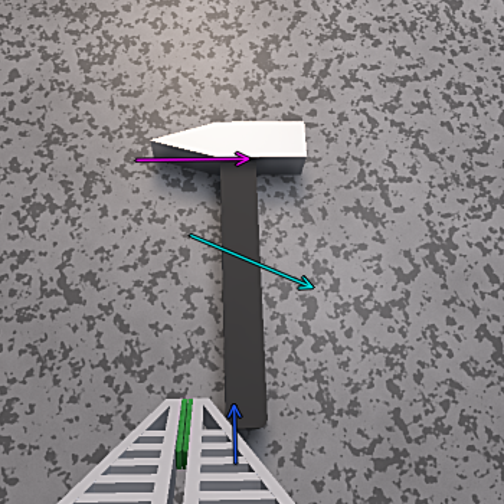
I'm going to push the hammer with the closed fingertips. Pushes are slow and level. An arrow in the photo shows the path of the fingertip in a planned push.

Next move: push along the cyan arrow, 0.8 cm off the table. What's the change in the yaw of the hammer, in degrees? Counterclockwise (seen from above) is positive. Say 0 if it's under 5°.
34

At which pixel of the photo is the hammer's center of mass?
(242, 161)

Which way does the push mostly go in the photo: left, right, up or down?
right
